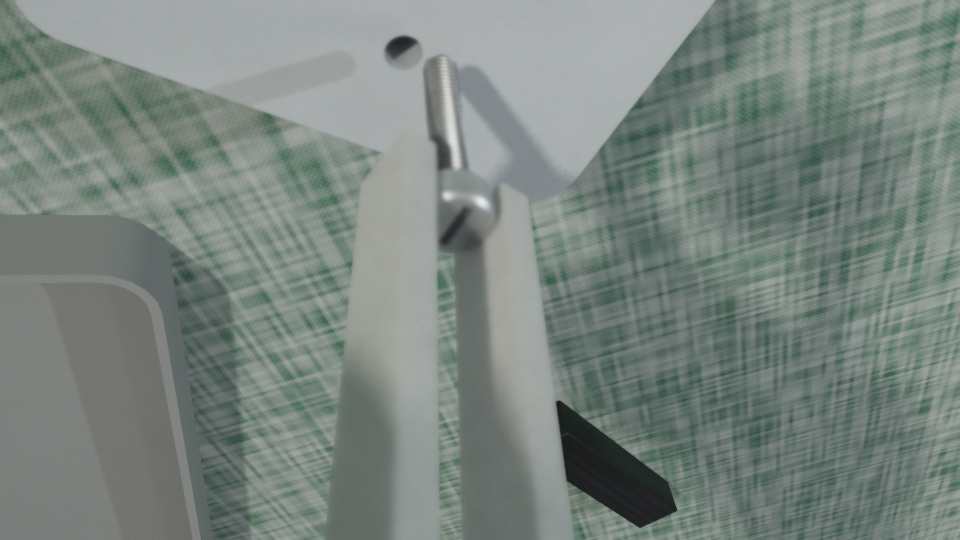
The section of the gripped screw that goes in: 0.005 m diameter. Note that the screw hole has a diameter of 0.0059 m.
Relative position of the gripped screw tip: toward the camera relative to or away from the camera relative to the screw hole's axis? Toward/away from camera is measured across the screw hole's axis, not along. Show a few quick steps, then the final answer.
Tip at x=440, y=68, screw hole at x=403, y=53
Gap along the axis ≈ 8.5 mm
Pushed straight in, it lands at x=433, y=36
Its miss has a component of 10.3 px toward the camera
Scale that way ≈ 5.89 px/mm
Offset = 10.3 / 5.89 = 1.7 mm
Answer: toward

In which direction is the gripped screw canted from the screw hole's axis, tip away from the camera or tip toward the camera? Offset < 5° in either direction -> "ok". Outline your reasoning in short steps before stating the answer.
Tip at x=440, y=68
30 mm back along its center line: x=453, y=206
If it were straight, that would be at x=470, y=206
The difference has a component of 3.1 px toward the camera
At about 6.26 px/mm, that's 3.1 / 6.26 = 0.5 mm
Its tail end leans asin(0.5 / 30) = 1° that way, so its tip points away from the camera
Answer: ok

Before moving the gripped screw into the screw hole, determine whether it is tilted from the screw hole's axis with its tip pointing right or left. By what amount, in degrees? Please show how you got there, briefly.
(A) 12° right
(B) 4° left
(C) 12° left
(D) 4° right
Tip at x=440, y=68
30 mm back along its center line: x=453, y=206
If it were straight, that would be at x=470, y=206
The difference has a component of 17.1 px left
At about 8.44 px/mm, that's 17.1 / 8.44 = 2.0 mm
Its tail end leans asin(2.0 / 30) = 4° that way, so its tip points right
Answer: D

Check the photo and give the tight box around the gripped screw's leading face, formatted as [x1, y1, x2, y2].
[423, 53, 456, 82]

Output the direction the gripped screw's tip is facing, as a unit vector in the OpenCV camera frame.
[-0.08, -0.71, 0.70]

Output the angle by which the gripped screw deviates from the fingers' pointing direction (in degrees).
4°

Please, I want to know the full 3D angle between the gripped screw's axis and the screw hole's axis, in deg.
4°
